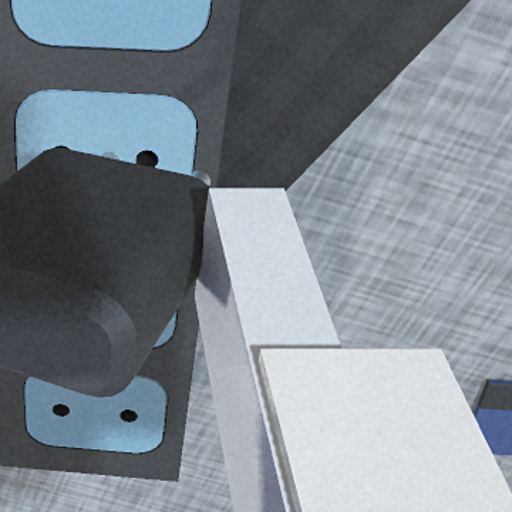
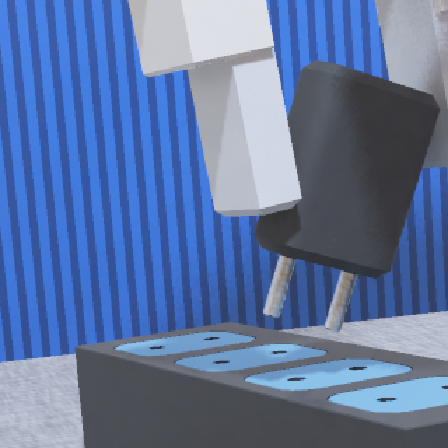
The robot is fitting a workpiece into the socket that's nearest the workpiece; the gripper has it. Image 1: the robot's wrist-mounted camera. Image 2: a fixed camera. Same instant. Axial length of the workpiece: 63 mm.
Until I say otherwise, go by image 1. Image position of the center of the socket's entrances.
[104, 157]

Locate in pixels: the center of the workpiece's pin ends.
[154, 170]

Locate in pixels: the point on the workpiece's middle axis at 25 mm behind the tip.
[107, 219]

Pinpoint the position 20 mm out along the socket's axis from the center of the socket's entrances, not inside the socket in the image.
[97, 208]

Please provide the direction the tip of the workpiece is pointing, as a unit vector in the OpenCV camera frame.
[0.42, -0.41, 0.81]

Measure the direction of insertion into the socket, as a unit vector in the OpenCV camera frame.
[0.11, -0.58, 0.81]

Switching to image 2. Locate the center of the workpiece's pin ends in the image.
[301, 323]

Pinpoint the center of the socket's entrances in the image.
[327, 373]

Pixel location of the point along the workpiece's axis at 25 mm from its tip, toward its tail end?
[330, 228]

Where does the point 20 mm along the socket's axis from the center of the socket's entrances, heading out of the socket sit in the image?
[322, 298]

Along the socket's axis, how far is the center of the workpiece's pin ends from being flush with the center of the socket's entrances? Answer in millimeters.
15.5 mm

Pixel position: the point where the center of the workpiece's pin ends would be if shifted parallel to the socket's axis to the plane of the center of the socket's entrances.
[305, 383]

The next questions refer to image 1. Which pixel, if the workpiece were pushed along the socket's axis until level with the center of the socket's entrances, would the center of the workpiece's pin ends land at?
[155, 132]

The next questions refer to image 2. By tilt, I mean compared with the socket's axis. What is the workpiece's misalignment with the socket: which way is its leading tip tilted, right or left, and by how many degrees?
Left, 20 degrees

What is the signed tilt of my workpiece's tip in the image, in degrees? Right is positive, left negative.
-20°

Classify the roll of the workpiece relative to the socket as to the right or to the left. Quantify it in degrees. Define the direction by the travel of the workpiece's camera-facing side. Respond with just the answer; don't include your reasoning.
0°

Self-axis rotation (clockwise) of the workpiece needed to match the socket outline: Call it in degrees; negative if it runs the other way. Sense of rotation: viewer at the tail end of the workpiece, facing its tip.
0

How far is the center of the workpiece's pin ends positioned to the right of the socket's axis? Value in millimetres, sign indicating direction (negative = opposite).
-5.8

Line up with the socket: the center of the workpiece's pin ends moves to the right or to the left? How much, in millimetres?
Right, 5.8 mm

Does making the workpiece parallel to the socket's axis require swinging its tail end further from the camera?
No

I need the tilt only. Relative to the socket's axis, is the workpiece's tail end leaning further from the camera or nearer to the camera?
Further

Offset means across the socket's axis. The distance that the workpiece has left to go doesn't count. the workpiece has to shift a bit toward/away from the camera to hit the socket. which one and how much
away, 11.7 mm

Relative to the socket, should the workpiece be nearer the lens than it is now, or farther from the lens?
Farther

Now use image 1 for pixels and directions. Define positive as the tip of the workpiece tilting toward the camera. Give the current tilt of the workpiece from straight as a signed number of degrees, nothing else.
-8

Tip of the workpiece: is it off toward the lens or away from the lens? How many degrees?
Away from the lens, 8°
